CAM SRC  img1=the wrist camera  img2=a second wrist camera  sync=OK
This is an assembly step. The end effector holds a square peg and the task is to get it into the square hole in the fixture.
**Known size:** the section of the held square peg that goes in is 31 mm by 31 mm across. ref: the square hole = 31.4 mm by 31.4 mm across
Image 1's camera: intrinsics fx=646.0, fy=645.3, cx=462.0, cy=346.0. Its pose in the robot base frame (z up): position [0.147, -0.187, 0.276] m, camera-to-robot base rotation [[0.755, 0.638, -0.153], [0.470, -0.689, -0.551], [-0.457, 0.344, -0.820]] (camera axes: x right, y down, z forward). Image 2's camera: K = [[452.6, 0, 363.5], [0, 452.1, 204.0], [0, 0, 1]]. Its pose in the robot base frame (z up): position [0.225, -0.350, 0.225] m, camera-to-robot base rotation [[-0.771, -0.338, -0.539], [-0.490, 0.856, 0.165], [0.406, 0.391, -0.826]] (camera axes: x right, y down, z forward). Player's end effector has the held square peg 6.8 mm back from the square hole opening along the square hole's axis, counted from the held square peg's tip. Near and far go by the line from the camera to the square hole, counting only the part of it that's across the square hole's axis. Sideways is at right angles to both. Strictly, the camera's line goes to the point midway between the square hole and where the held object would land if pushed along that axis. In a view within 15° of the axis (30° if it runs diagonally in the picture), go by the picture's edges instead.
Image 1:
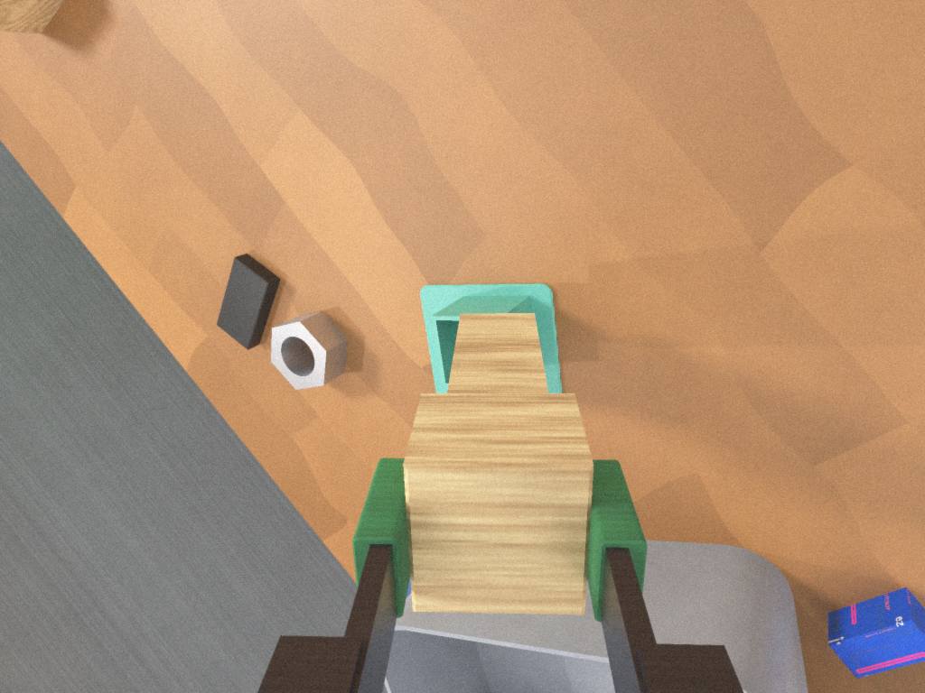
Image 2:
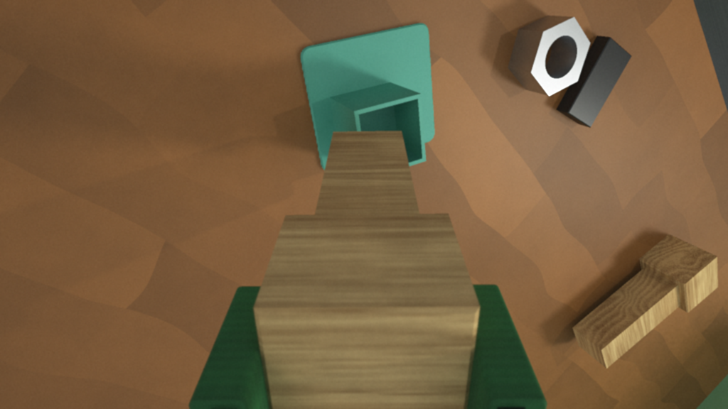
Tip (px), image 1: (497, 347)
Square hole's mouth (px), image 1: (470, 353)
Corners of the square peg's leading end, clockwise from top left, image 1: (460, 313), (534, 313), (533, 380), (462, 380)
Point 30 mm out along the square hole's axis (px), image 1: (438, 379)
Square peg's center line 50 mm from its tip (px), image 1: (497, 398)
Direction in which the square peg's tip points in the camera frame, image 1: [0.05, -0.36, 0.93]
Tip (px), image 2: (367, 163)
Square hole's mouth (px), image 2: (392, 137)
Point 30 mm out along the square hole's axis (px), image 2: (424, 156)
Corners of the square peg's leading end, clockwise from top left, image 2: (333, 131), (401, 130), (400, 192), (336, 193)
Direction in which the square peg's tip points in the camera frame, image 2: [0.01, -0.45, 0.89]
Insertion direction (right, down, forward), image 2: [-0.41, -0.39, 0.83]
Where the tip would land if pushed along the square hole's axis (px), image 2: (361, 158)
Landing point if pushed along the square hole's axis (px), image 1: (503, 342)
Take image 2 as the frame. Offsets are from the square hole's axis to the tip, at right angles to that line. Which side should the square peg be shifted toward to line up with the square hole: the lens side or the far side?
the far side
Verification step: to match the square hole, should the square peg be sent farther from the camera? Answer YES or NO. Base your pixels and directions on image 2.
YES
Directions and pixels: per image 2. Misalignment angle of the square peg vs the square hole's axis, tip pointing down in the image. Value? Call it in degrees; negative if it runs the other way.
-16
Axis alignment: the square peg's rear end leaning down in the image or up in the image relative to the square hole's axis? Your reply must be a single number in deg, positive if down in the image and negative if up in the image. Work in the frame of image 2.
16
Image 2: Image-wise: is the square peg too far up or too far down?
Too far down
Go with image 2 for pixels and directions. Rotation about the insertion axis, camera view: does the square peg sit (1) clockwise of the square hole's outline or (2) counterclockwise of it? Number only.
1
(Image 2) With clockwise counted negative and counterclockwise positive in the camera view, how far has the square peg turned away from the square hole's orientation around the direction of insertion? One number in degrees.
-7°
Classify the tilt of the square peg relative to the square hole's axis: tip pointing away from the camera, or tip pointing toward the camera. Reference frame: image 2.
Away
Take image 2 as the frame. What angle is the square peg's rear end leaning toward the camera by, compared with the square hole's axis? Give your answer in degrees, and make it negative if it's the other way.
19
